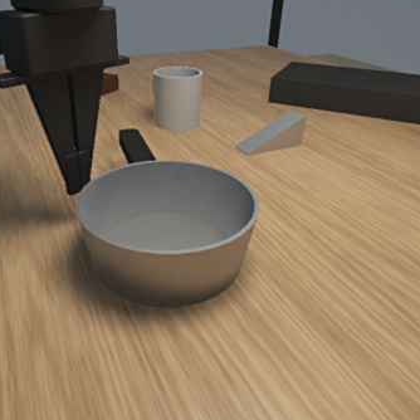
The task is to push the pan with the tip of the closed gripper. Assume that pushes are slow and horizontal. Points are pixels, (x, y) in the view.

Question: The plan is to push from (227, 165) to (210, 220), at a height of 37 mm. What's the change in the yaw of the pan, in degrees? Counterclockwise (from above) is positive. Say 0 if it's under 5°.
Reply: -35

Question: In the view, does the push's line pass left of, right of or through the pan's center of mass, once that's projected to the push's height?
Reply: Right of it

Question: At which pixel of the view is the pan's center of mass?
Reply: (165, 230)

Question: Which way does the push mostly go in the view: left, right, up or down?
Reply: down
